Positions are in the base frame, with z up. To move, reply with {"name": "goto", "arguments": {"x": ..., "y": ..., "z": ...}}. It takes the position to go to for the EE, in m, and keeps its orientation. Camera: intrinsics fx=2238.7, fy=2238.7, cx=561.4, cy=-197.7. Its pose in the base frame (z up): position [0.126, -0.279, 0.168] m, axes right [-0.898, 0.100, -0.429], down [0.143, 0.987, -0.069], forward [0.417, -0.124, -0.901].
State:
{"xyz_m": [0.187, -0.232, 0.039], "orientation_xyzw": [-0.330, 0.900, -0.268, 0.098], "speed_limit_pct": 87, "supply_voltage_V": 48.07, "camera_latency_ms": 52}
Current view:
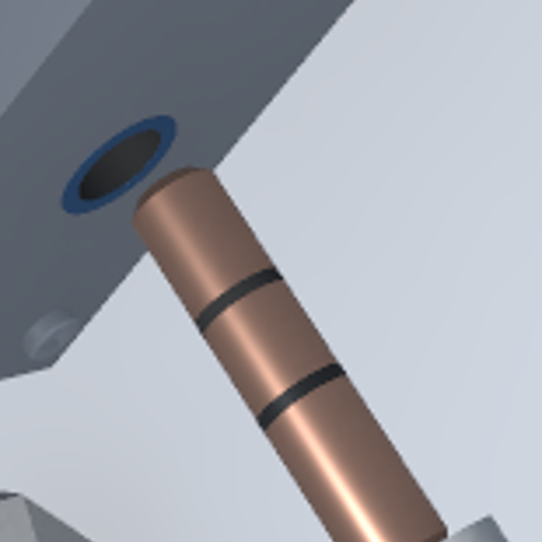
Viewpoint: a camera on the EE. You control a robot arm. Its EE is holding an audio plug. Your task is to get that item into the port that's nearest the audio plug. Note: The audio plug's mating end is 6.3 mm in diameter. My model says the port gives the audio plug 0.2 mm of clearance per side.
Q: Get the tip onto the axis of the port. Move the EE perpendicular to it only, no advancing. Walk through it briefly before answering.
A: Now at [0.187, -0.232, 0.039]
Move by [0.001, 0.001, 0.000]
x: 0.187 + 0.001 = 0.188
y: -0.232 + 0.001 = -0.231
z: 0.039 + 0.000 = 0.039
Final answer: {"name": "goto", "arguments": {"x": 0.188, "y": -0.231, "z": 0.039}}
